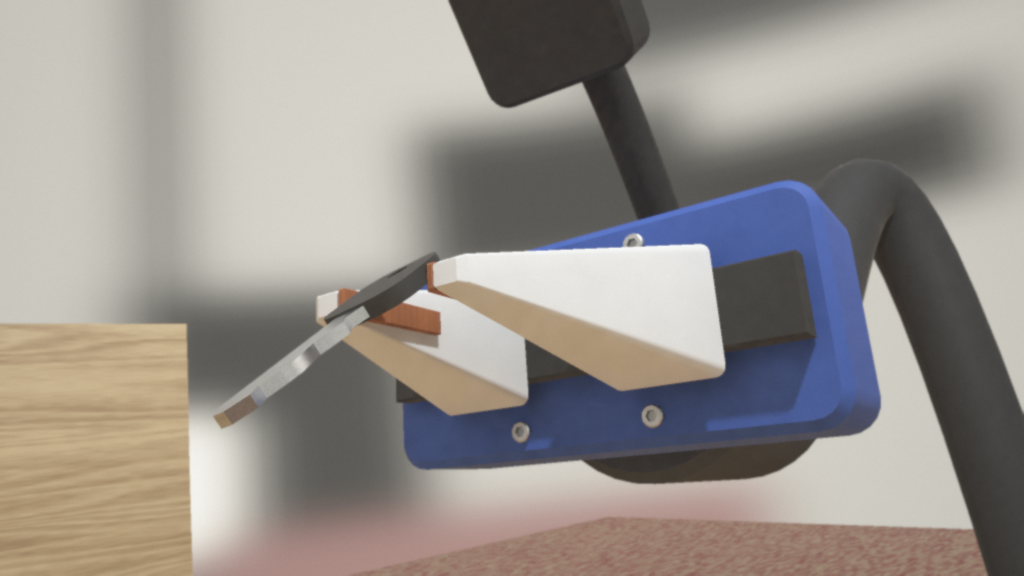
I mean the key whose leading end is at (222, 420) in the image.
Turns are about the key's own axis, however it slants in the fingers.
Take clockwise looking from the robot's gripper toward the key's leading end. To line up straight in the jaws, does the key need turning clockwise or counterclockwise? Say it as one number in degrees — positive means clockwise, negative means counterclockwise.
-7

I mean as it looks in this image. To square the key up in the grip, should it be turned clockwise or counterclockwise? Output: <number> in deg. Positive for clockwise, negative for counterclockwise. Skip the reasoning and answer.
7

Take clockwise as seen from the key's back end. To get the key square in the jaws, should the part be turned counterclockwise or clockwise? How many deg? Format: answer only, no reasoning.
7° counterclockwise
